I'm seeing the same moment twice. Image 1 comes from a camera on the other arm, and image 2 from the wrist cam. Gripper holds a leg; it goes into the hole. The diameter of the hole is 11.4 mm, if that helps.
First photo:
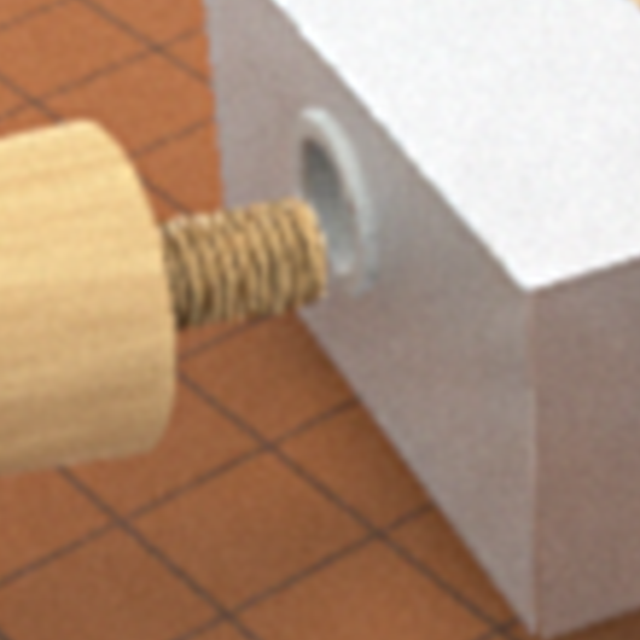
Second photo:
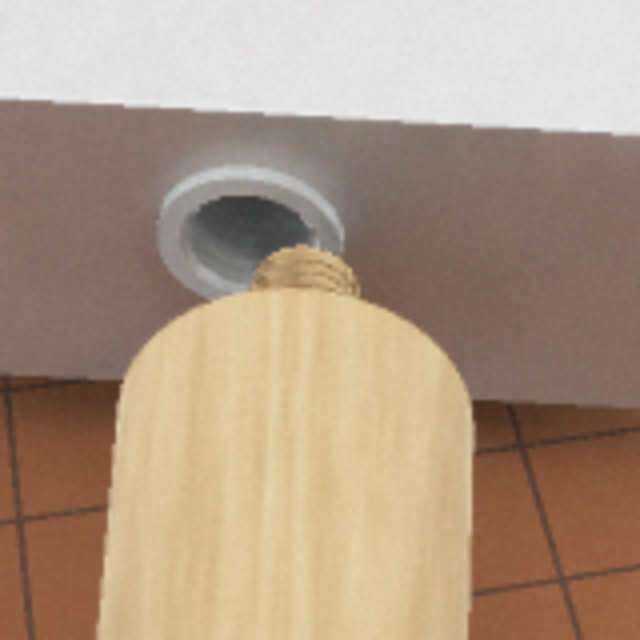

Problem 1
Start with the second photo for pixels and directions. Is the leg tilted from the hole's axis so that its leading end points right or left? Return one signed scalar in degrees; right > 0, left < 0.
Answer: -1.9
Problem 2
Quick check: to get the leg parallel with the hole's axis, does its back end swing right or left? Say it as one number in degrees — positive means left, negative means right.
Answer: 1.9
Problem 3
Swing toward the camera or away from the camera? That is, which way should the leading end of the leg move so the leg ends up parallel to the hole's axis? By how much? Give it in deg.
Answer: 9.1° toward
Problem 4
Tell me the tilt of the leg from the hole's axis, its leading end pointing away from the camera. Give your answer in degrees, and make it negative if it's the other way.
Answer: 9.1
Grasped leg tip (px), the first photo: [304, 251]
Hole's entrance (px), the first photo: [325, 205]
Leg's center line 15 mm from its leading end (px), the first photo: [147, 281]
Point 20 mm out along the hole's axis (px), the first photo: [117, 265]
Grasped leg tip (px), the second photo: [305, 288]
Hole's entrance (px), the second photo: [250, 247]
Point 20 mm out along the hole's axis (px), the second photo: [225, 418]
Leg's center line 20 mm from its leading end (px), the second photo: [296, 440]
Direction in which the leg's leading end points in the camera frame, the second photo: [-0.04, -0.72, 0.69]
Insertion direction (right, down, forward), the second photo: [0.03, -0.82, 0.57]
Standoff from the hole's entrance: 4.4 mm
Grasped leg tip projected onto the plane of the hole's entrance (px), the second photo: [309, 253]
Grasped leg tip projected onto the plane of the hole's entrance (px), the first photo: [349, 238]
